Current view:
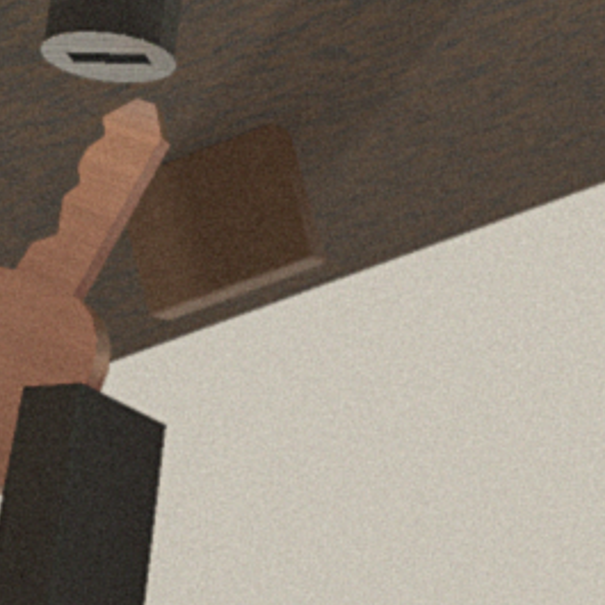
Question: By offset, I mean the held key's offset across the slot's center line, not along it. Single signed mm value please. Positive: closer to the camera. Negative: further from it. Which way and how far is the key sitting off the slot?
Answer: -2.8
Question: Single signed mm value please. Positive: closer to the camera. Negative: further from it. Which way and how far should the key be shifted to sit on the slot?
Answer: 2.8
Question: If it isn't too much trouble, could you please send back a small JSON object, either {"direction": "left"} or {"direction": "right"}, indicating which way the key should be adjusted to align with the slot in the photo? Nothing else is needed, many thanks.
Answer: {"direction": "left"}
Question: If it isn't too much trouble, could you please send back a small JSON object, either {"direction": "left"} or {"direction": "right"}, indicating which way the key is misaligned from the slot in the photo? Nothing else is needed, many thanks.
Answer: {"direction": "right"}
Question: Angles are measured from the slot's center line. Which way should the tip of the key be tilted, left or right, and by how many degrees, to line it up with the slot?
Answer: Left, 21.0 degrees
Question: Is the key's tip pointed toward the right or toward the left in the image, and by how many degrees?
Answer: Toward the right, 21.0°
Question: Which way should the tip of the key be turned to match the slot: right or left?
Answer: Left
